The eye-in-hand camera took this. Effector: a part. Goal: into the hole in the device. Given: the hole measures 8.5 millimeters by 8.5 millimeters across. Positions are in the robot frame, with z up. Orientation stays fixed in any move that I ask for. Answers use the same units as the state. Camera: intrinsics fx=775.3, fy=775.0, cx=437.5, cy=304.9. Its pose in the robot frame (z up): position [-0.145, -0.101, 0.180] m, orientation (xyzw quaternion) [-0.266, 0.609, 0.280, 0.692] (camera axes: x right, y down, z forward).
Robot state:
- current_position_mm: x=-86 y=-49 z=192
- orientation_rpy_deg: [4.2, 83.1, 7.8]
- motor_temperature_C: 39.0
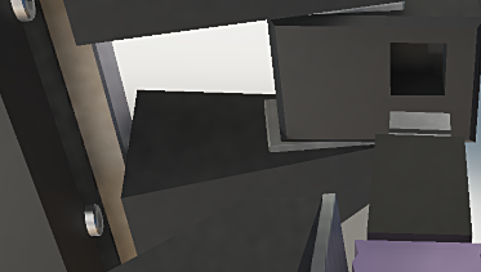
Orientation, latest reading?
[4.2, 83.1, 7.8]
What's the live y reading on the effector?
-49
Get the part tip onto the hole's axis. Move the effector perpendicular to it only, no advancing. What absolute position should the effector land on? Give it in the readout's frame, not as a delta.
x=-86 y=-47 z=191
